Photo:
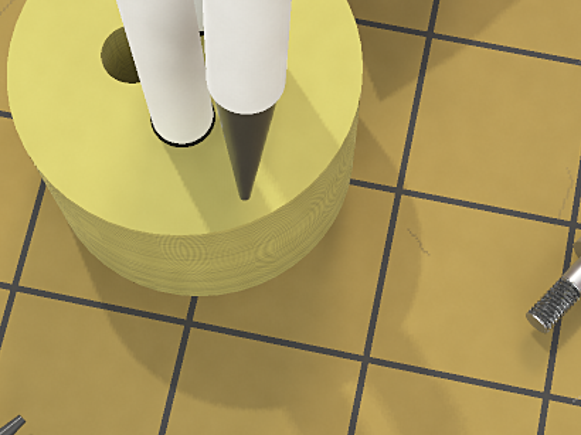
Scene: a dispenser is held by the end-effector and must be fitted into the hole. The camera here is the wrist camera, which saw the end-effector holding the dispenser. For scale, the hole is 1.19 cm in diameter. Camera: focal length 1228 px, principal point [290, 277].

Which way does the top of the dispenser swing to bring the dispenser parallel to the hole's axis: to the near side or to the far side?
Near side
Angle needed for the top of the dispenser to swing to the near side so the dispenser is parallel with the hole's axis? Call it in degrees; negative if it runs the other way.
3
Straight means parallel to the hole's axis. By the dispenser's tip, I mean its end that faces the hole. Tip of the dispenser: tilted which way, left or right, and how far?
4° to the left
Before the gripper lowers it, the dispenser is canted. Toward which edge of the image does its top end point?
Right
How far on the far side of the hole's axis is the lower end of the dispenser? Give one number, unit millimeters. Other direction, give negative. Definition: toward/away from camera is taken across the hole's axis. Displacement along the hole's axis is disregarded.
-34.4
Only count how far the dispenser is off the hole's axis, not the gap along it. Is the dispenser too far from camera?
No
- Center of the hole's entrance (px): [132, 53]
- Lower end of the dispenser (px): [244, 195]
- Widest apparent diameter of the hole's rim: 64 px
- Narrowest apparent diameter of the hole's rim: 58 px
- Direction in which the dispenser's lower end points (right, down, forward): [-0.04, 0.33, 0.94]
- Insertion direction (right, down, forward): [0.01, 0.27, 0.96]
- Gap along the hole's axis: 7.4 mm
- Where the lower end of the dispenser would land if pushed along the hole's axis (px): [246, 209]
